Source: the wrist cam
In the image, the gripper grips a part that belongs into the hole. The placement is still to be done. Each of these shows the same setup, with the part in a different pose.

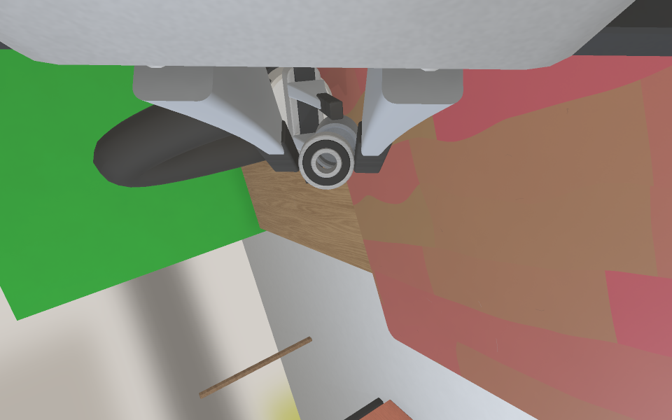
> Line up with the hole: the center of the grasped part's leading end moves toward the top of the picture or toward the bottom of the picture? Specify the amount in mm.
Down, 14 mm
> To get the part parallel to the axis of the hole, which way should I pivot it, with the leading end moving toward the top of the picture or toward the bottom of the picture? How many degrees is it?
Up, 2°
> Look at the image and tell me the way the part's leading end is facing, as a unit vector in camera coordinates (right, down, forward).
[0.01, -0.41, 0.91]

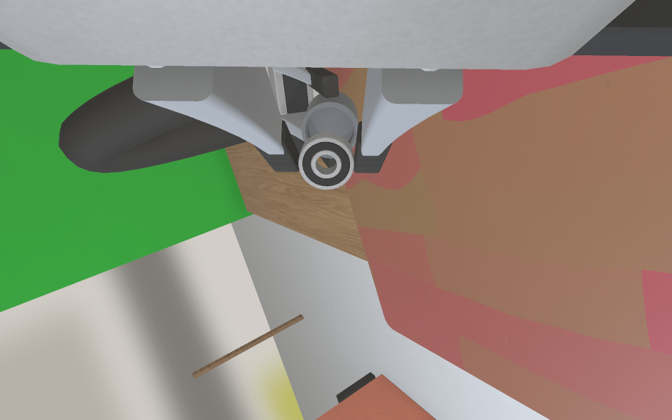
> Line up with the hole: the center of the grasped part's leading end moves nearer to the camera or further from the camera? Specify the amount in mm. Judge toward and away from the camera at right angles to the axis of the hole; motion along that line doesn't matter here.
0 mm
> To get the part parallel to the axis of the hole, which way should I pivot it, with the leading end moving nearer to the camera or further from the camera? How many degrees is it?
0°
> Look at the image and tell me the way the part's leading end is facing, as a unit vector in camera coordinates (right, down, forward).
[0.02, -0.50, 0.87]

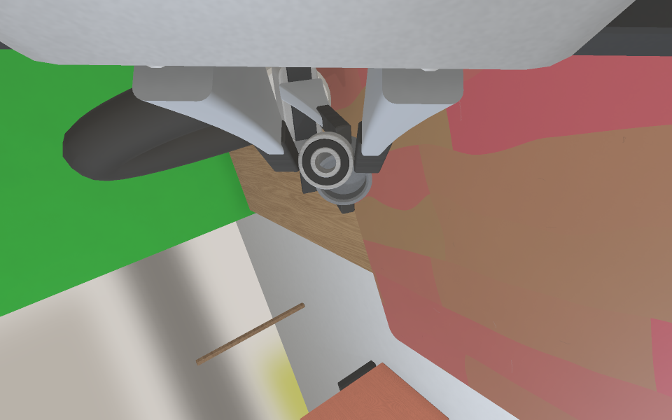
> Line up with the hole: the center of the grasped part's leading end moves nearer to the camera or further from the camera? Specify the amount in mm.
Further, 20 mm
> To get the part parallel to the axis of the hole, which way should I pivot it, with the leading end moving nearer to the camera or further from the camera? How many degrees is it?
Nearer, 10°
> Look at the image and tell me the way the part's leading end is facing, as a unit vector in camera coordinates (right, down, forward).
[0.10, -0.37, 0.92]

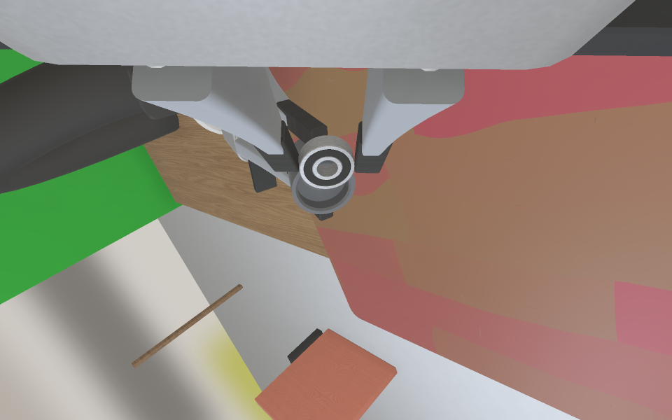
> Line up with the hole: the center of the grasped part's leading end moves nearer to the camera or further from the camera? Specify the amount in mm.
Further, 15 mm
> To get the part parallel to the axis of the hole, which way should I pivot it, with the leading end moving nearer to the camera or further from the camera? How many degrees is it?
Further, 8°
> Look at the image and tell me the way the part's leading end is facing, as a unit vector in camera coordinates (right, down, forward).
[-0.12, -0.72, 0.68]

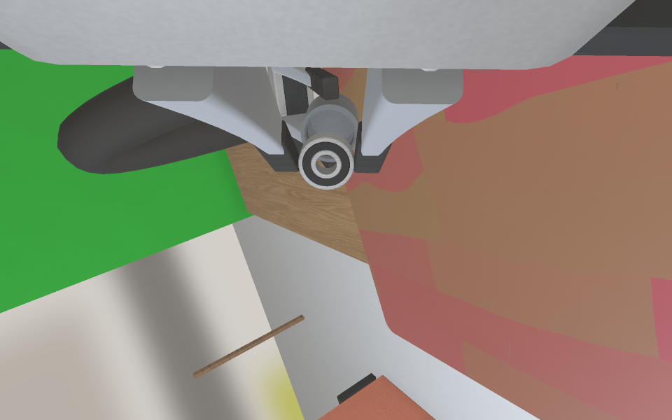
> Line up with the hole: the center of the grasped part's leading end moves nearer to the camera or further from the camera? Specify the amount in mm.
0 mm
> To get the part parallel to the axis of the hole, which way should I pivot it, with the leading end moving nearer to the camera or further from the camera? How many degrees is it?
0°
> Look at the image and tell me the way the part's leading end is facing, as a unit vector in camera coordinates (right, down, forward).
[0.03, -0.50, 0.87]

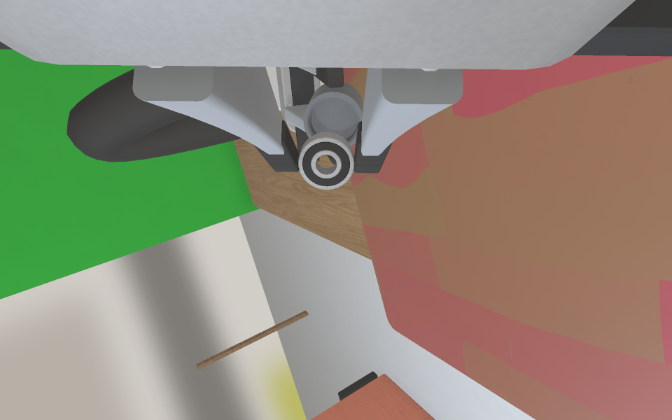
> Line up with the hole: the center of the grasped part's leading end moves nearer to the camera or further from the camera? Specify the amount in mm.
Nearer, 5 mm
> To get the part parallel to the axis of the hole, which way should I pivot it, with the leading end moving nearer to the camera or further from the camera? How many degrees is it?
Nearer, 1°
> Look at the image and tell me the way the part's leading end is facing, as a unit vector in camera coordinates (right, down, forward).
[0.02, -0.50, 0.87]

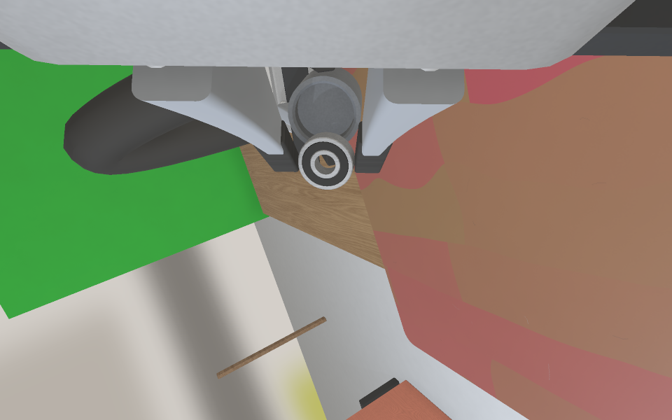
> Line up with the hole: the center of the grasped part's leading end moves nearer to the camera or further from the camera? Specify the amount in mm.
Nearer, 16 mm
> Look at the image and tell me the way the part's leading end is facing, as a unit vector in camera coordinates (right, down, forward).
[0.17, -0.49, 0.86]
